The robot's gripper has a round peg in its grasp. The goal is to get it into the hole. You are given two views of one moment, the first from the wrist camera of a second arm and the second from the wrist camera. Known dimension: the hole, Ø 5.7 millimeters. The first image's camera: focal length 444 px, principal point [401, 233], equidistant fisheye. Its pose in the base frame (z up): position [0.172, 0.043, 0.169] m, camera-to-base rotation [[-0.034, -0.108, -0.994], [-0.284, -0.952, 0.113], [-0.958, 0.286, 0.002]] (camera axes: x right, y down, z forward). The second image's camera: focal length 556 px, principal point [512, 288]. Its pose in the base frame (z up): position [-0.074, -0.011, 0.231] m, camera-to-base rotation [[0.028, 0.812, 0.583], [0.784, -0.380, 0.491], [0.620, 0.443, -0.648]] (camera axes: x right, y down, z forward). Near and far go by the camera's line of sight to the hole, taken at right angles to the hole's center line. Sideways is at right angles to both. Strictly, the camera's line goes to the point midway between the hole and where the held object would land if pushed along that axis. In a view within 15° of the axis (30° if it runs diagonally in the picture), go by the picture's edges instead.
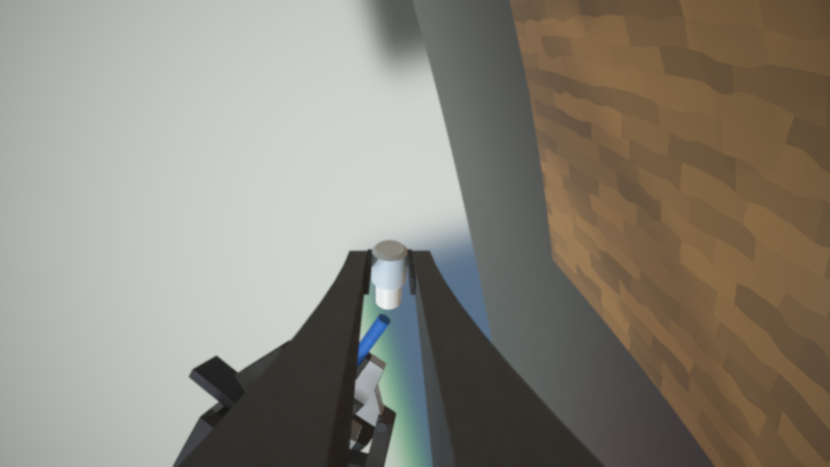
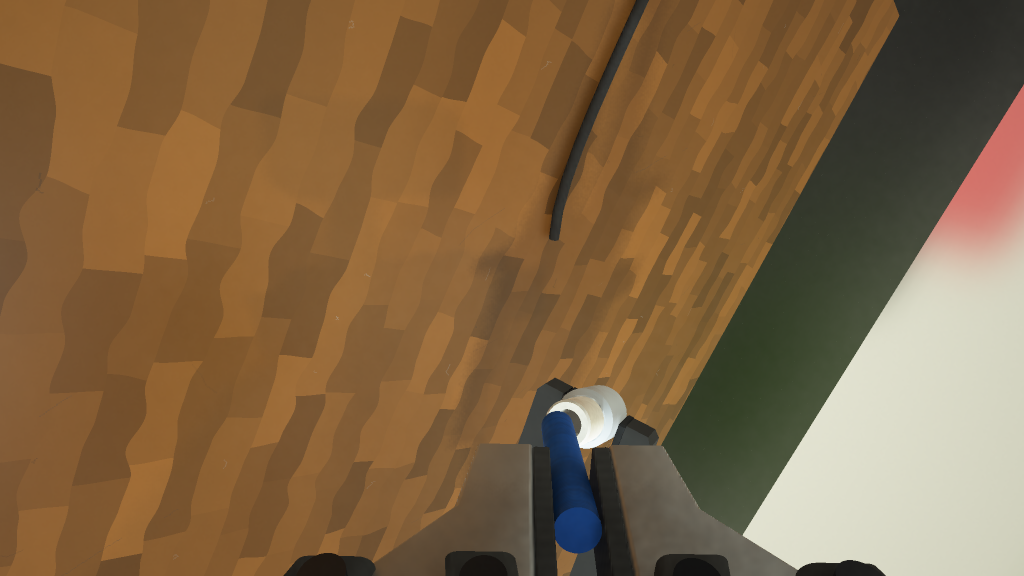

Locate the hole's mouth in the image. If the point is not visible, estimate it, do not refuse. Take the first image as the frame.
[388, 301]
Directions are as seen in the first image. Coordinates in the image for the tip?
[384, 318]
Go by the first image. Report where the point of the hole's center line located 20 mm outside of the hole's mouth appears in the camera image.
[387, 339]
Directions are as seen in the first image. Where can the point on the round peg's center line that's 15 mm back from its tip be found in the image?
[367, 343]
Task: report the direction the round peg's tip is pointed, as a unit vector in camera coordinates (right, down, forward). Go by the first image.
[0.49, -0.76, -0.43]
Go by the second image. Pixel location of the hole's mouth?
[566, 424]
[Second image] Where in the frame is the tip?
[557, 426]
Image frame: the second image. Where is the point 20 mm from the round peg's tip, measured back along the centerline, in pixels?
[567, 478]
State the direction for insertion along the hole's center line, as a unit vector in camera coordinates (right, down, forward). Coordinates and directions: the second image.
[0.42, 0.10, 0.90]
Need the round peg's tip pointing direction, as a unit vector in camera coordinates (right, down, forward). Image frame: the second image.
[0.01, -0.11, 0.99]
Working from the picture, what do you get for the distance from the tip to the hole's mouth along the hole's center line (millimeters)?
11
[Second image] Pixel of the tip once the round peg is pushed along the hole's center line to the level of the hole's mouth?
[576, 419]
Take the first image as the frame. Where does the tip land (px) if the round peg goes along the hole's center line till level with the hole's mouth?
[384, 298]
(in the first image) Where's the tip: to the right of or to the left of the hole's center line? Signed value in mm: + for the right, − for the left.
-1
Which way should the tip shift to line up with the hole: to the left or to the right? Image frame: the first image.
right
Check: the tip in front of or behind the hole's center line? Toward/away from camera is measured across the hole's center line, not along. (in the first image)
behind
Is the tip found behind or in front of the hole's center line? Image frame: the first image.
behind
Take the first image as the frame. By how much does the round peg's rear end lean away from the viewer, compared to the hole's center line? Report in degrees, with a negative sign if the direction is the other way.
-2
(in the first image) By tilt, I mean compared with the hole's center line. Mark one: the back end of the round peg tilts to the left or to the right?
left
